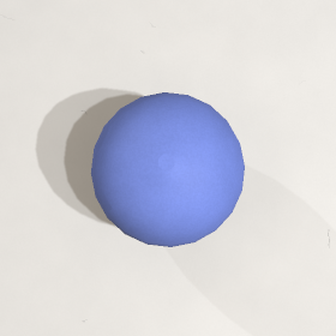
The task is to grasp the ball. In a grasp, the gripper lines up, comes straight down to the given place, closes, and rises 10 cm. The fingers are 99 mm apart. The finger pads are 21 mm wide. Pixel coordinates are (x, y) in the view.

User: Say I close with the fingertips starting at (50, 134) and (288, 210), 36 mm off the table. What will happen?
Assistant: It's held firmly, and lifts cleanly.
